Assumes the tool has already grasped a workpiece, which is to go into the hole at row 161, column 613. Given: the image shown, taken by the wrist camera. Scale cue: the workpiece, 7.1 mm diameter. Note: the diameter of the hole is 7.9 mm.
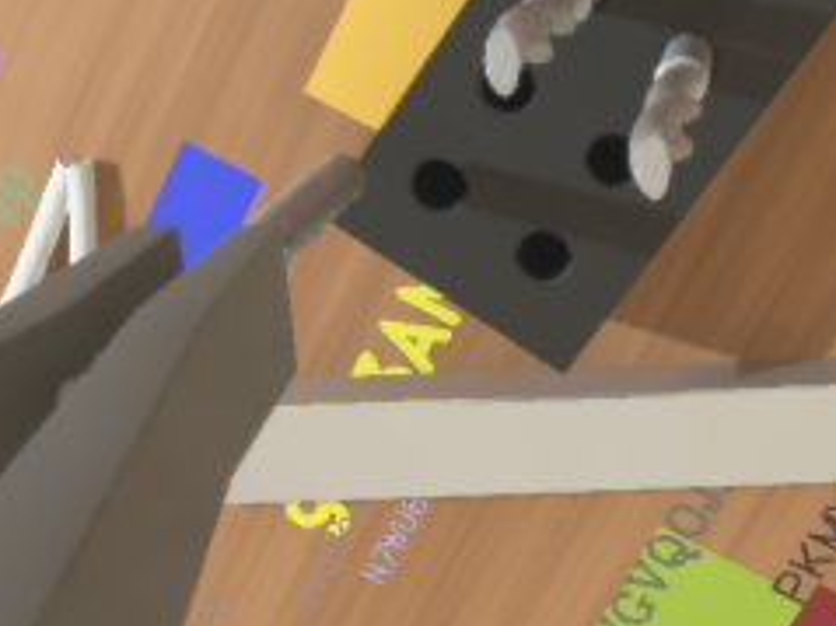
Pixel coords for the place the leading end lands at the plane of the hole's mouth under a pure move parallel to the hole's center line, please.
(363,156)
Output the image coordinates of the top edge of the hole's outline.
(612,135)
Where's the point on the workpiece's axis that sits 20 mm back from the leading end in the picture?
(292,220)
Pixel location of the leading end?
(342,175)
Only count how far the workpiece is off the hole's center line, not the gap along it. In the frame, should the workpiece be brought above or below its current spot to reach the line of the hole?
Below
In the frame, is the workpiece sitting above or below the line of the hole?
Above
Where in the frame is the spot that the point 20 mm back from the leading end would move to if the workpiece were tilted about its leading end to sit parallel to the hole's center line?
(292,220)
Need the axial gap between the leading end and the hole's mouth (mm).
10.2 mm
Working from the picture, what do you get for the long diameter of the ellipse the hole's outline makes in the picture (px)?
53 px
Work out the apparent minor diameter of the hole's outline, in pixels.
50 px
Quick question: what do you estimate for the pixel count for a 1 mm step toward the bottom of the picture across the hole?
6.5
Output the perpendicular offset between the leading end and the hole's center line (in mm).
36.9 mm
